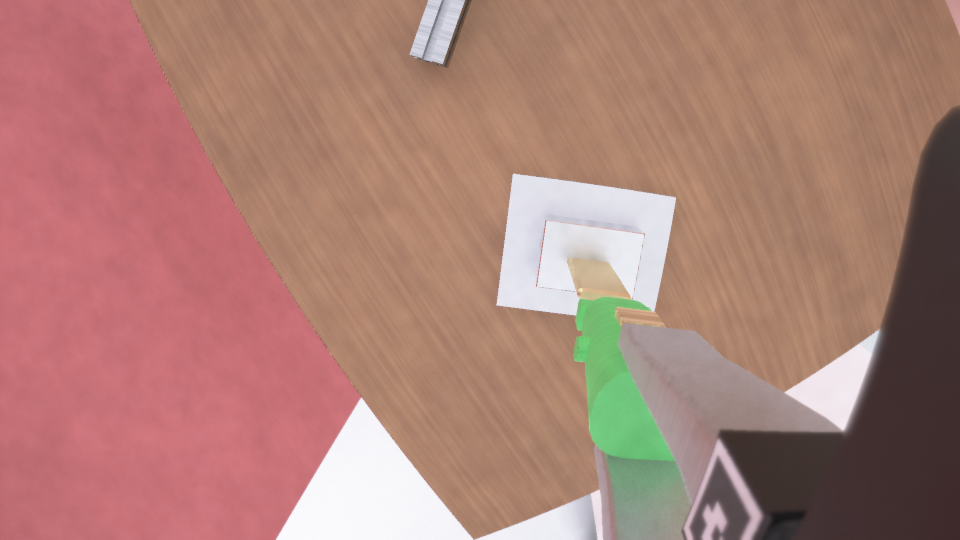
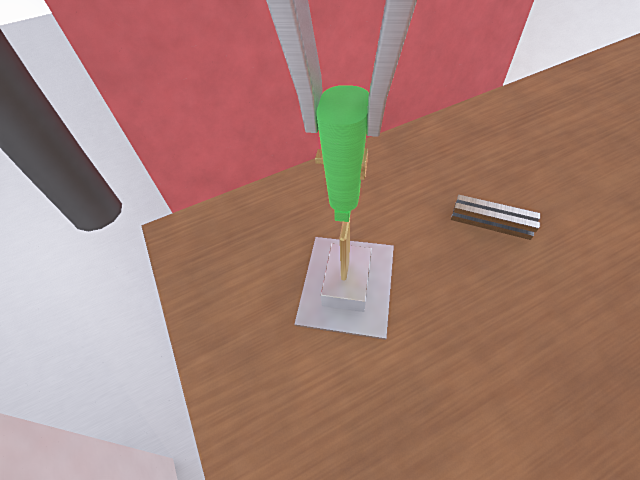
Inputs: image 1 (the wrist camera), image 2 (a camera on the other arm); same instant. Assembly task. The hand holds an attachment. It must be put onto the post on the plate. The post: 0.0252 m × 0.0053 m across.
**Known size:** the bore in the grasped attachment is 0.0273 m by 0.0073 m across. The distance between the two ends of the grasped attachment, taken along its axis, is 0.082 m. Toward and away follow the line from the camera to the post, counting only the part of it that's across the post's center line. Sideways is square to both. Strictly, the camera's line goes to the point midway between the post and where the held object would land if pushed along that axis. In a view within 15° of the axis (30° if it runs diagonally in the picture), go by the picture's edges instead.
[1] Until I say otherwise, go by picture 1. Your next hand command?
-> It's lined up and straight, so slide it straight on.
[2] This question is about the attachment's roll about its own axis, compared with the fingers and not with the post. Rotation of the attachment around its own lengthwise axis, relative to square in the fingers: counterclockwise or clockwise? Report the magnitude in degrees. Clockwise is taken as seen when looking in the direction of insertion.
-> 0°
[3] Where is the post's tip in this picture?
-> (604, 297)
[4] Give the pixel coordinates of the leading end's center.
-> (612, 314)
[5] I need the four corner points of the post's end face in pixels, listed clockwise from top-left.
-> (581, 291), (629, 297), (627, 302), (580, 296)
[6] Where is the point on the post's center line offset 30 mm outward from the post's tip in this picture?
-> (615, 320)
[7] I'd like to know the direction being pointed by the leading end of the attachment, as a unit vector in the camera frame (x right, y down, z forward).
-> [0.09, -0.25, 0.96]
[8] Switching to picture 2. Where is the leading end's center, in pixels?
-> (344, 205)
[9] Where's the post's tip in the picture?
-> (344, 226)
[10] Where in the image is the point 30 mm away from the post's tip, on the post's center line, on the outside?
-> (344, 200)
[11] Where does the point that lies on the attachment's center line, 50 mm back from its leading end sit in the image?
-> (344, 150)
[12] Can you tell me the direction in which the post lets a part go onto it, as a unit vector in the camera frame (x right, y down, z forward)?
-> [0.06, 0.60, 0.80]
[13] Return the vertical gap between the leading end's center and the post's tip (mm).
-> 23.9 mm
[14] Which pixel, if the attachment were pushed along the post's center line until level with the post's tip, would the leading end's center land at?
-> (345, 226)
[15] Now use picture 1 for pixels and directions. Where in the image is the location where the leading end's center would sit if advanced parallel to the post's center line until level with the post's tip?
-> (604, 296)
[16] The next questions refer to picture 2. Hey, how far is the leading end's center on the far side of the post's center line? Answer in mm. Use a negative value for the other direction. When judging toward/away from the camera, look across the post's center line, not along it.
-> 0.2
